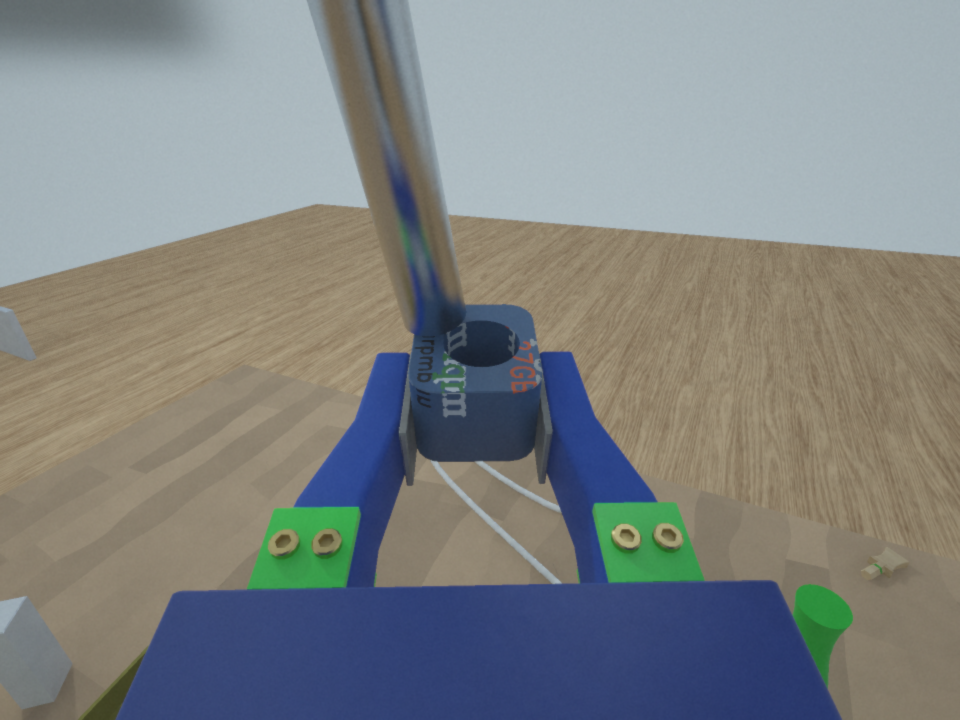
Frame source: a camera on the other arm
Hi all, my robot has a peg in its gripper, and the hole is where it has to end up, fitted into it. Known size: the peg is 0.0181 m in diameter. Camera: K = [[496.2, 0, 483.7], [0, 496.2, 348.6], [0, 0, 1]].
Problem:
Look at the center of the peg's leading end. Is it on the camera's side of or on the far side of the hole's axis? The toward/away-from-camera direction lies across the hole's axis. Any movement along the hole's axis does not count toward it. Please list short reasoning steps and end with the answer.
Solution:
Tip at (434, 315), hole at (481, 342)
Gap along the axis ≈ 2.0 mm
Pushed straight in, it lands at (435, 321)
Its miss has a component of 22.4 px away from the camera
Scale that way ≈ 2.12 px/mm
Offset = 22.4 / 2.12 = 10.6 mm
=> far side

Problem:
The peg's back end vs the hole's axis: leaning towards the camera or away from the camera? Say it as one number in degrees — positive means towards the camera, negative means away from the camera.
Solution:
3

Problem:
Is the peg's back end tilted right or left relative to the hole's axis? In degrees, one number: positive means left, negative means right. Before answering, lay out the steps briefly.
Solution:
Tip at (434, 315)
50 mm back along its center line: (391, 135)
If it were straight, that would be at (422, 128)
The difference has a component of 31.0 px left
At about 4.6 px/mm, that's 31.0 / 4.6 = 6.7 mm
Its back end leans asin(6.7 / 50) = 8° that way, so its tip points right
=> 8
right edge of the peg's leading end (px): (466, 311)
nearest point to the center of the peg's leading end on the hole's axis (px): (481, 336)
